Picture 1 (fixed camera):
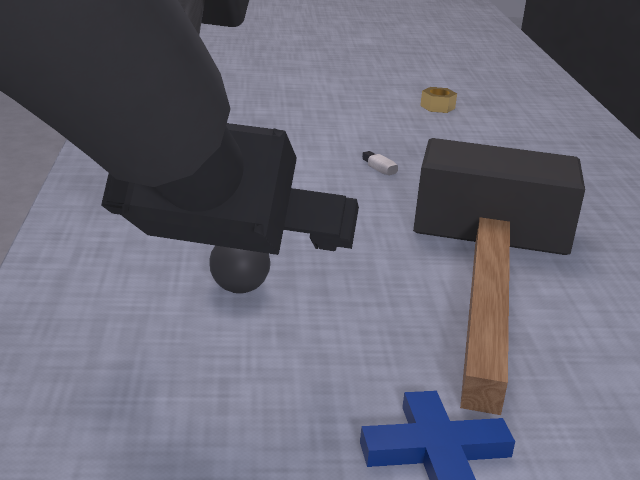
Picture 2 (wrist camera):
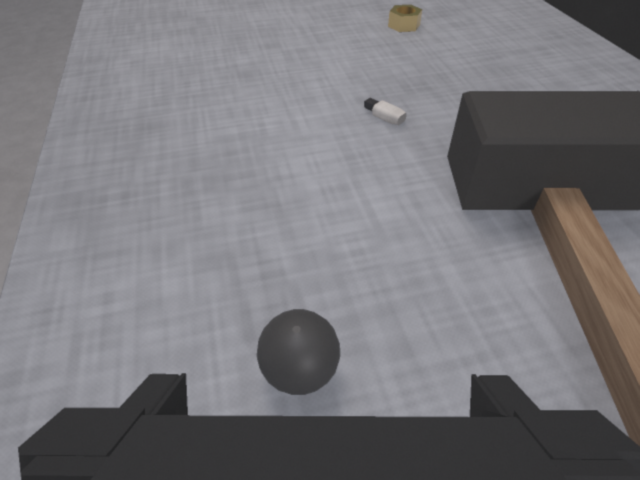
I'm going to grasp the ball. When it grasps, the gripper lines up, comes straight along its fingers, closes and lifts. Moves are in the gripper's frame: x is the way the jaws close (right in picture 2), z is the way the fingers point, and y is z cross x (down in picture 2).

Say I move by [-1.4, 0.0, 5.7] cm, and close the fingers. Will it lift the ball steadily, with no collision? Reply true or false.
false

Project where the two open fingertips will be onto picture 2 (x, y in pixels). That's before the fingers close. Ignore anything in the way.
[196, 337] and [395, 337]

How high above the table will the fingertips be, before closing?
3.7 cm

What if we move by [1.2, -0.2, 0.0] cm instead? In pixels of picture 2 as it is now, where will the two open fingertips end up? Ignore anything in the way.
[226, 393] and [510, 394]

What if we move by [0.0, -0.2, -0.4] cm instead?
[183, 400] and [474, 401]
